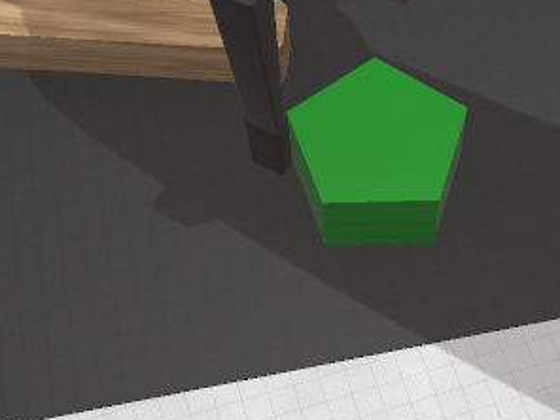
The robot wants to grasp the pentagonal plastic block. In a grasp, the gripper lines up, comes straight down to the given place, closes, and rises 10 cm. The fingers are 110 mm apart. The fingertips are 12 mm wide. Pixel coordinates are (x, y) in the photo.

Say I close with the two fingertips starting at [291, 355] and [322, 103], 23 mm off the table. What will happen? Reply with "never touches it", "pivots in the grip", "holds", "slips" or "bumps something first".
bumps something first
